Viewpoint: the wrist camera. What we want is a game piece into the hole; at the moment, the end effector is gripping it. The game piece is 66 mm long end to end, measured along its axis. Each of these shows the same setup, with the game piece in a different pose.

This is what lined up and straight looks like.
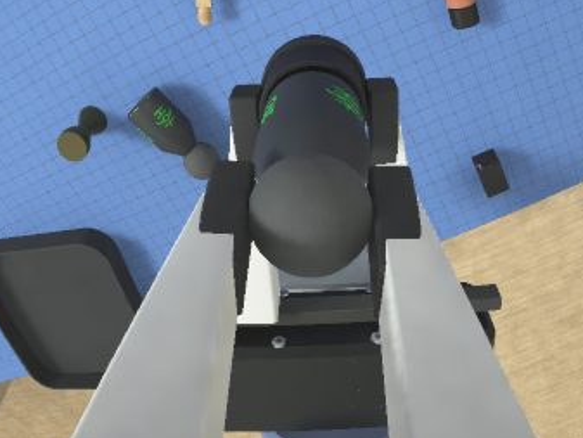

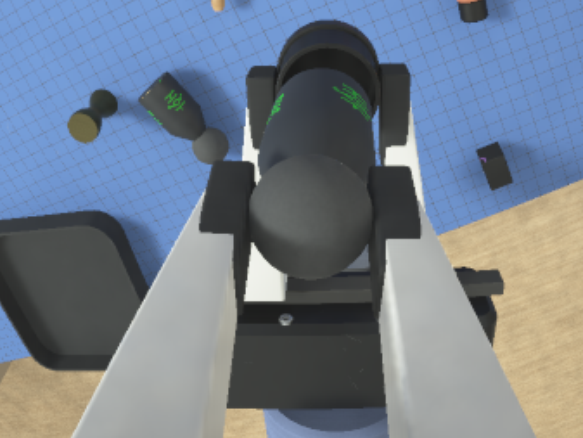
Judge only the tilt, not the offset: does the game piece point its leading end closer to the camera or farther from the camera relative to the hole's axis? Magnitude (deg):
1 degree closer

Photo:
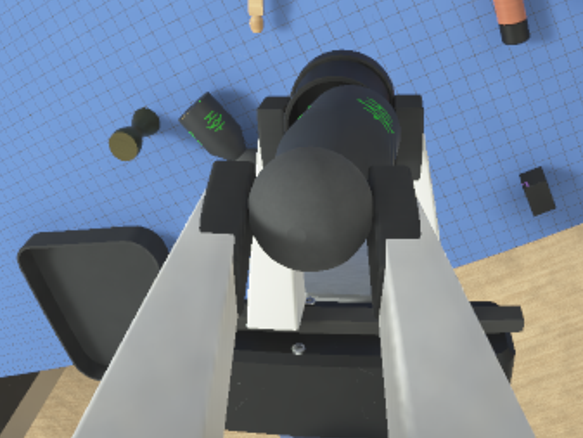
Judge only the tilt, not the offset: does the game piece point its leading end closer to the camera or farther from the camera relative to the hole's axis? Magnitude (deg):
4 degrees farther
